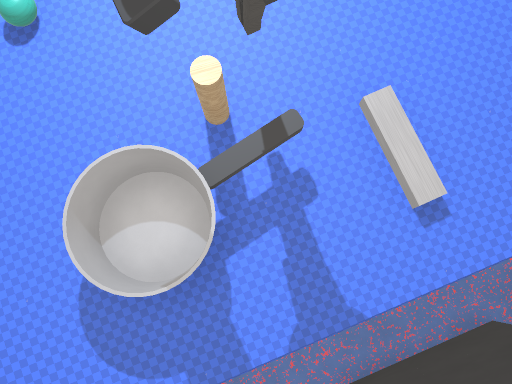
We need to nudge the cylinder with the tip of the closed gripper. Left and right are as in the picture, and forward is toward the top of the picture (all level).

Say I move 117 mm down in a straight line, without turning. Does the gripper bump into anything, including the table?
Yes.
